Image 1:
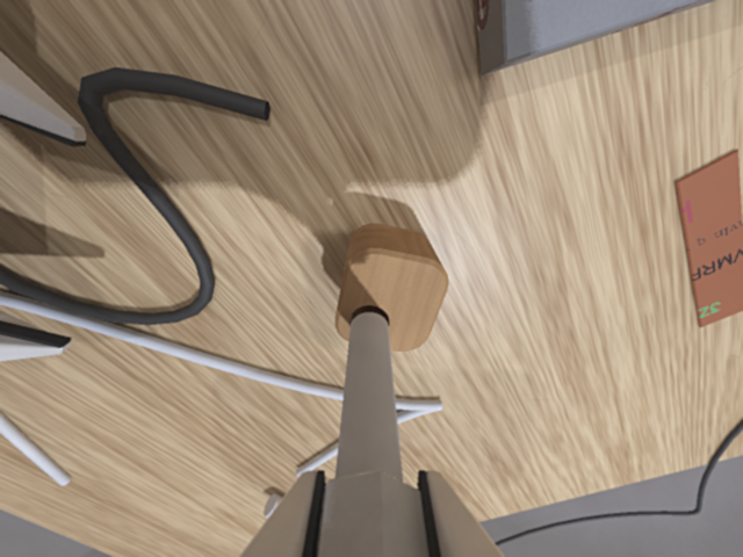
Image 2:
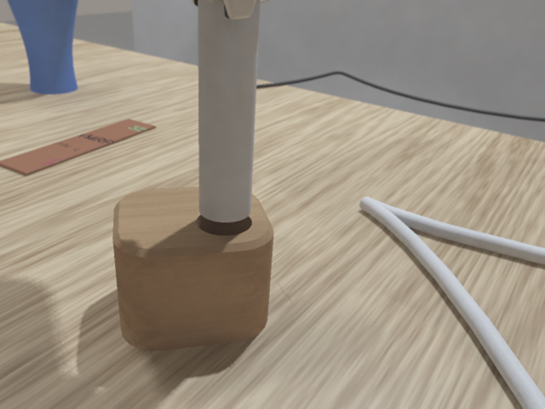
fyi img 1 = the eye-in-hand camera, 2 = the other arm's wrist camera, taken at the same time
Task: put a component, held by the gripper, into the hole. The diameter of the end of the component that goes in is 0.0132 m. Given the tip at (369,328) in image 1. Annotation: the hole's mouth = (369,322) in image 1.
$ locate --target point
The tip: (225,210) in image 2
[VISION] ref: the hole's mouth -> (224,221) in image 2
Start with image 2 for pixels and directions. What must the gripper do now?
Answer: It's lined up and straight, so guide it straight in.
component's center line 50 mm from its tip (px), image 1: (368,496)
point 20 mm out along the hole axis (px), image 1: (369,363)
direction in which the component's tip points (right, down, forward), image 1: [-0.01, -0.46, 0.89]
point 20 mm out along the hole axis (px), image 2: (226,148)
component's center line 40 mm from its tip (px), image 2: (228,48)
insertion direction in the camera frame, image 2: [-0.06, 0.89, 0.45]
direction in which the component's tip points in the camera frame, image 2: [-0.06, 0.89, 0.44]
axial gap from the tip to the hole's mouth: 3.4 mm
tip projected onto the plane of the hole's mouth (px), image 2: (224,221)
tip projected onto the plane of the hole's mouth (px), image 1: (369,322)
